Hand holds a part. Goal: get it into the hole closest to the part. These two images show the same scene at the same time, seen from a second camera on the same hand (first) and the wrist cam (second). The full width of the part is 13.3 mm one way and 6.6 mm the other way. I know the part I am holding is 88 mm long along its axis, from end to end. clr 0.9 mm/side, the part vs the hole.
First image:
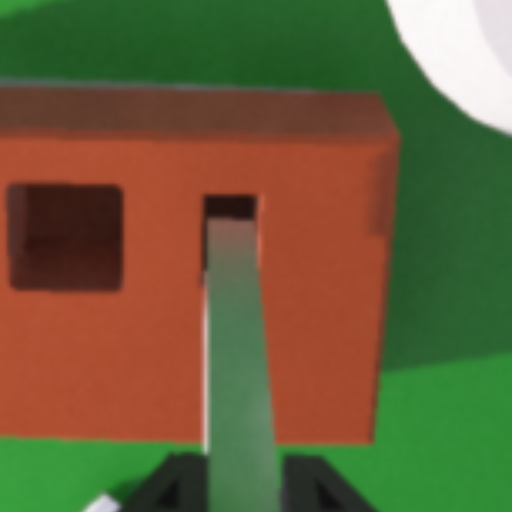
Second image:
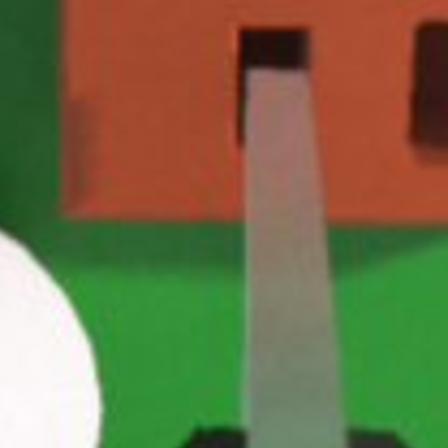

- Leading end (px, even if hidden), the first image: (229, 260)
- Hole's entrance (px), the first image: (230, 242)
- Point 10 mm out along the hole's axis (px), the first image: (231, 268)
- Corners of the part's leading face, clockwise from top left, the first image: (212, 222), (248, 223), (245, 298), (211, 297)
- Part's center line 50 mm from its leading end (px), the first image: (236, 438)
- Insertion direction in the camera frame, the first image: [0.03, -0.33, 0.94]
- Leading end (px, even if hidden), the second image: (275, 125)
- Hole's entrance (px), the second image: (271, 91)
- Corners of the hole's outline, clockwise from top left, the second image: (236, 27), (309, 29), (305, 153), (233, 151)
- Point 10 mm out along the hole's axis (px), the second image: (272, 122)
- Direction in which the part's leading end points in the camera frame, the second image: [0.03, -0.33, 0.94]
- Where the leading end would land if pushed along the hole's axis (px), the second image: (274, 97)
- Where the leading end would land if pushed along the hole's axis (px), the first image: (228, 237)
